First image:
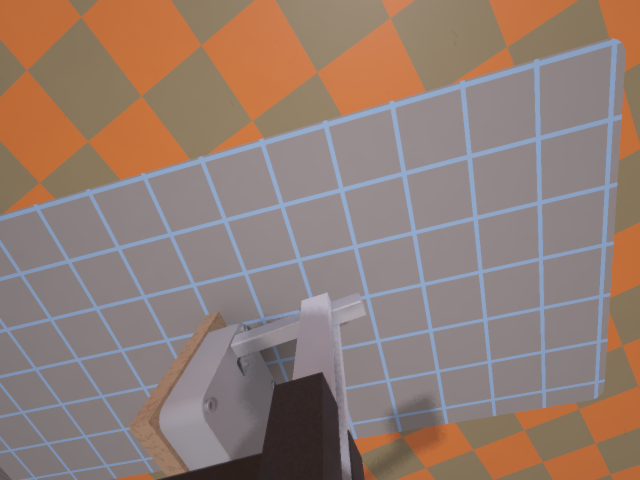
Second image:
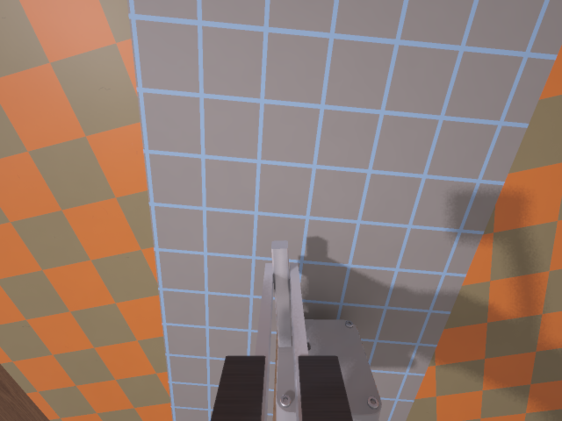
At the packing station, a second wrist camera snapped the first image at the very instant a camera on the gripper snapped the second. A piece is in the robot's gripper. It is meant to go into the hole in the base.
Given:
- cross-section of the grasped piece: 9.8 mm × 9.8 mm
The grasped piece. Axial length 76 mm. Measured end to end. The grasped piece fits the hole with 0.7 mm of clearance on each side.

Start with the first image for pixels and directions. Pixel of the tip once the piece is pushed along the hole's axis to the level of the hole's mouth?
[234, 346]

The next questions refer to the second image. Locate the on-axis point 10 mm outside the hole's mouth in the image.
[302, 332]

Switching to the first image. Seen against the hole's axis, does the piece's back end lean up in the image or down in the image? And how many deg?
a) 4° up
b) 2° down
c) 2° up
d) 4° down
c

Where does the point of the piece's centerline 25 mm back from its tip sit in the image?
[276, 332]

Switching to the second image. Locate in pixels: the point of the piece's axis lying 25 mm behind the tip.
[283, 312]

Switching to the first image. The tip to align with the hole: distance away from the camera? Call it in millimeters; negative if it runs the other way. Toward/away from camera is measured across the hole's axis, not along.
+7

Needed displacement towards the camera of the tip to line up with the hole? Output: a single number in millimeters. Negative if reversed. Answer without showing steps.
-7

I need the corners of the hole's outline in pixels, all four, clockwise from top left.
[241, 349], [249, 363], [244, 377], [236, 362]

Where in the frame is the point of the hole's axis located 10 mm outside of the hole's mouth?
[258, 358]

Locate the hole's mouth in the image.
[243, 363]

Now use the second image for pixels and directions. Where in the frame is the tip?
[285, 340]

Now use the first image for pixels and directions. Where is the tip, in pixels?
[237, 346]

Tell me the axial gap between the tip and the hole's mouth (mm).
2

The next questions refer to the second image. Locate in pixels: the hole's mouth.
[302, 343]

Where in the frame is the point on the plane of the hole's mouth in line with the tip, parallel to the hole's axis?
[285, 342]

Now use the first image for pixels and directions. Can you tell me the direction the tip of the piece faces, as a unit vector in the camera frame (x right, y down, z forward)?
[-0.92, 0.36, 0.15]

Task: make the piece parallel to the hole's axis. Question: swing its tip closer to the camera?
Yes

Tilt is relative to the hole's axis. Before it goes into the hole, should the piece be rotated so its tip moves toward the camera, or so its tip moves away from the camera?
It should be rotated so its tip moves toward the camera.

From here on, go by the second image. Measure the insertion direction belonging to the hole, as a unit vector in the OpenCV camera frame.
[0.00, 0.94, 0.35]

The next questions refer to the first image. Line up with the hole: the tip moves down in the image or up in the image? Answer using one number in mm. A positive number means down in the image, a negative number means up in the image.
+10

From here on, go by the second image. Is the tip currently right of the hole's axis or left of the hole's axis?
Left

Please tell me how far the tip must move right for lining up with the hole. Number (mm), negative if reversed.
+12
